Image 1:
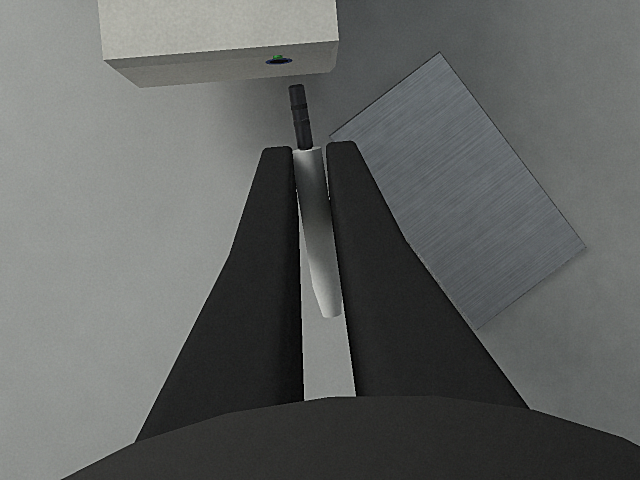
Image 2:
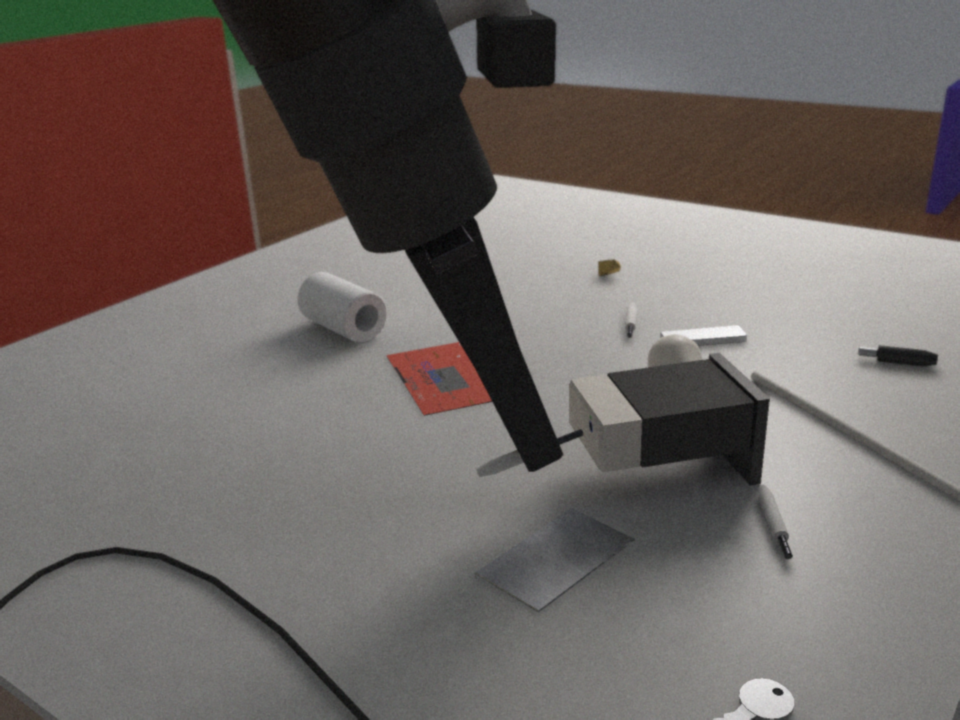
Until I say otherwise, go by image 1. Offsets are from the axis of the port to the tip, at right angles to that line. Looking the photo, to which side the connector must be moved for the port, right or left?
Left
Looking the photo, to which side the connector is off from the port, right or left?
Right
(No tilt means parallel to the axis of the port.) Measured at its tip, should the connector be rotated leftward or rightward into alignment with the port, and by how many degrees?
Rightward, 4.4°
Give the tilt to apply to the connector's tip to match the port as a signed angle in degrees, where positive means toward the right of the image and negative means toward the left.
+4.4°
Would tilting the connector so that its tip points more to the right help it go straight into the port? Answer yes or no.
yes
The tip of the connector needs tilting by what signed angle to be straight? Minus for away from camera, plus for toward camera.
-11.9°
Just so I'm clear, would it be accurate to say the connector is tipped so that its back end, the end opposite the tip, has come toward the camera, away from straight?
No
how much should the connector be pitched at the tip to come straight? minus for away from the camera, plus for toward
-11.9°
